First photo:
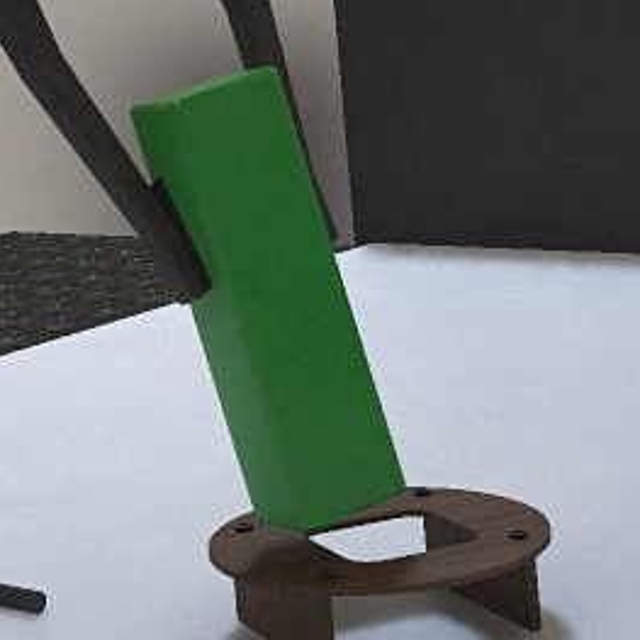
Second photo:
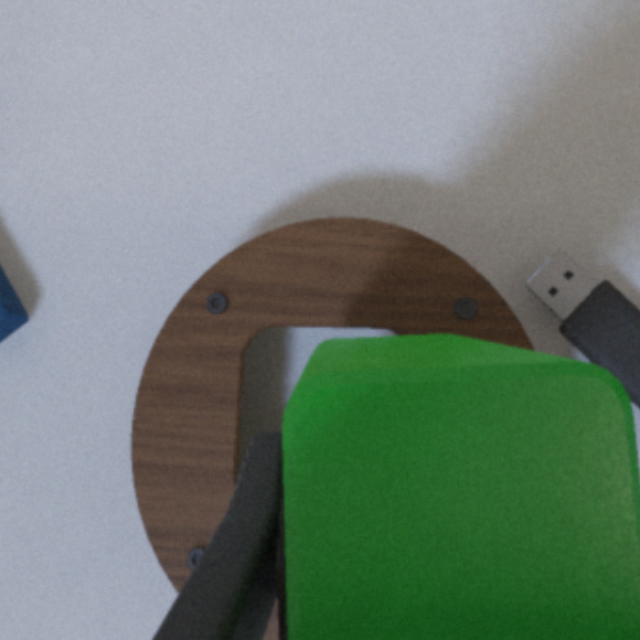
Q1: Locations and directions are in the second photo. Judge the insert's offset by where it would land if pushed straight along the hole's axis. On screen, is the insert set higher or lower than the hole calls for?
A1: lower
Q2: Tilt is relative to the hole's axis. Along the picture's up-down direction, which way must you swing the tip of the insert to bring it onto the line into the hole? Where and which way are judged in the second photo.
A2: Downward
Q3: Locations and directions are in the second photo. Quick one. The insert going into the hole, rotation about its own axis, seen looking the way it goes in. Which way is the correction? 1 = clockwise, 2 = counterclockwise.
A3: 1
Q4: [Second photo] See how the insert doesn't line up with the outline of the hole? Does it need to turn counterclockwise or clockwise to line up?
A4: clockwise
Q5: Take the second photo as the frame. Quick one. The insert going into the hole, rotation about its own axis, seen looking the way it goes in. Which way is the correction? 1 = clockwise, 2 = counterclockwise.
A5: 1
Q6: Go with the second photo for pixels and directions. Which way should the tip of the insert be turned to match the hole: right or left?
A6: Right
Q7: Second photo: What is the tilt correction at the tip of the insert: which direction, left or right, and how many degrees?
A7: Right, 11°
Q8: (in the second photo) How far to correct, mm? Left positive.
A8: 16.7 mm
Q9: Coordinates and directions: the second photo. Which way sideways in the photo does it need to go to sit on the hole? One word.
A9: left
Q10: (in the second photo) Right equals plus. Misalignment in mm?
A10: 16.7 mm
